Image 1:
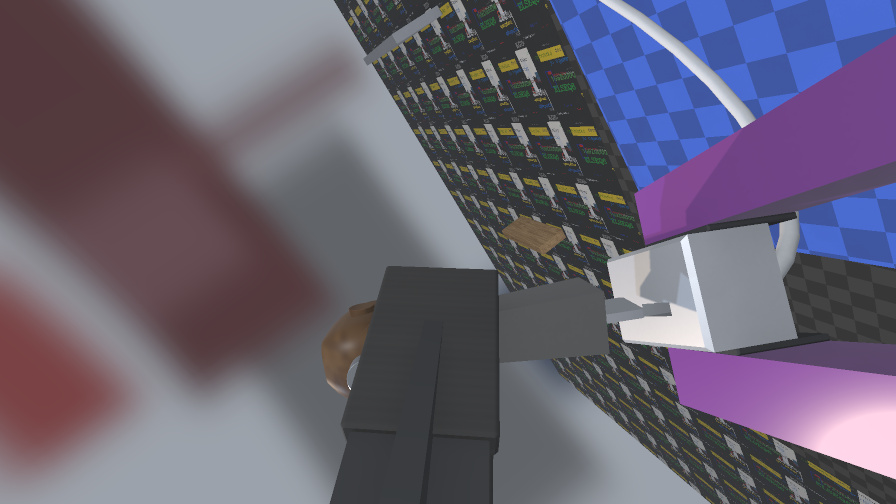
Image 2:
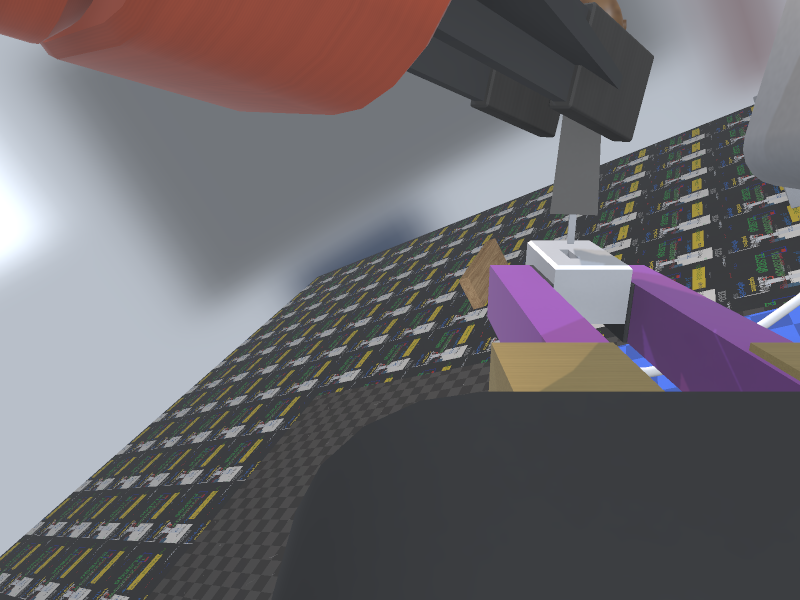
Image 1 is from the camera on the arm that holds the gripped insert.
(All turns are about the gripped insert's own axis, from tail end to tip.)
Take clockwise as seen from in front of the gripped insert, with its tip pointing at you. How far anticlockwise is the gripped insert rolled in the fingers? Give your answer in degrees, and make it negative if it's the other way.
-31
